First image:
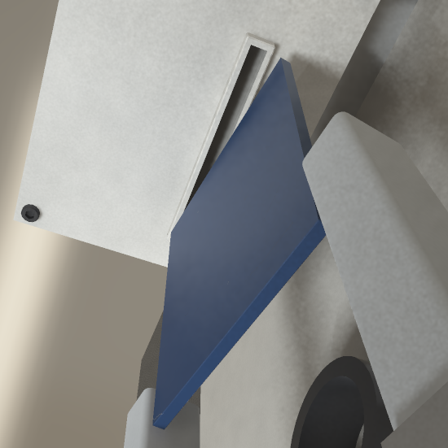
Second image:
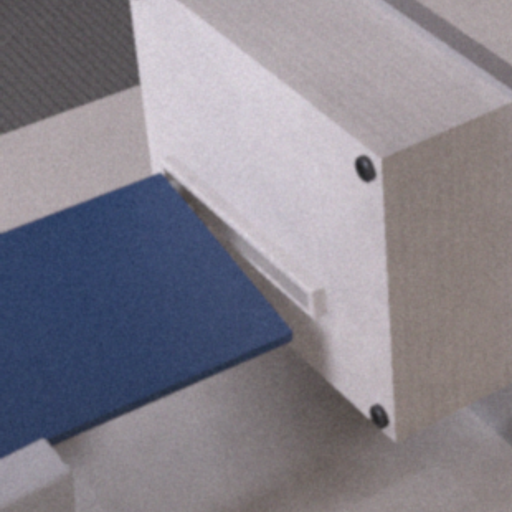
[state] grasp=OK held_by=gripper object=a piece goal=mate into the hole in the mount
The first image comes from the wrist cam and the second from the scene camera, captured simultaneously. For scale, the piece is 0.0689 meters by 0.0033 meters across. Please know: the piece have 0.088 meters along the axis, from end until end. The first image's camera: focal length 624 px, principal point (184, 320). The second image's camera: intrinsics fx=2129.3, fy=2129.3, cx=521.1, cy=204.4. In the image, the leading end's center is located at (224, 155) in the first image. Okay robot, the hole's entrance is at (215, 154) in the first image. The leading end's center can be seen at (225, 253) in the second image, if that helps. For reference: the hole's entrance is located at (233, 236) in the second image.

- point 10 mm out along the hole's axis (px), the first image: (215, 167)
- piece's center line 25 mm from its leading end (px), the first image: (225, 195)
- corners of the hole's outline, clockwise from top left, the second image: (163, 167), (307, 294), (309, 311), (165, 183)
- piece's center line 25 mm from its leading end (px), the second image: (139, 288)
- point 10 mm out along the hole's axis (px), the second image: (200, 251)
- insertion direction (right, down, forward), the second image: [0.79, -0.37, 0.50]
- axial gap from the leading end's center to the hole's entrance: 4.1 mm
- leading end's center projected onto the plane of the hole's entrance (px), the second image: (238, 247)
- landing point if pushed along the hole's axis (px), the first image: (224, 150)
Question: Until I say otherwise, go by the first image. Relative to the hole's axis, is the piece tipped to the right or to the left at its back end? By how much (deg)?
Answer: 1° left
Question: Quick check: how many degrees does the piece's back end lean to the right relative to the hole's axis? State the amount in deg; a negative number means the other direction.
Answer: -1
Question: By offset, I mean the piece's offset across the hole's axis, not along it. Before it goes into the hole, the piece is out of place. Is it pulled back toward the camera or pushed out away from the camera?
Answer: Pulled back
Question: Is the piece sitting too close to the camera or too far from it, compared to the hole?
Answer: Too close
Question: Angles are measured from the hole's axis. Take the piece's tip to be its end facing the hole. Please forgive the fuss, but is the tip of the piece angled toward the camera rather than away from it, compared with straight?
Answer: Yes
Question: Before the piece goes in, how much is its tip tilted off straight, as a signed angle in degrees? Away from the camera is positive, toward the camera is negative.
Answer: -2°
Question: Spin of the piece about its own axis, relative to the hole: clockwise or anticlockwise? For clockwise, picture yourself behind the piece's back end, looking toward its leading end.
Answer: clockwise
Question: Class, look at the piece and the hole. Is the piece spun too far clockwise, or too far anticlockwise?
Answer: clockwise
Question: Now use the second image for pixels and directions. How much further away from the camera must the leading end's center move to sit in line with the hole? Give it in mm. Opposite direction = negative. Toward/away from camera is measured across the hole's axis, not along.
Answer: 0.2
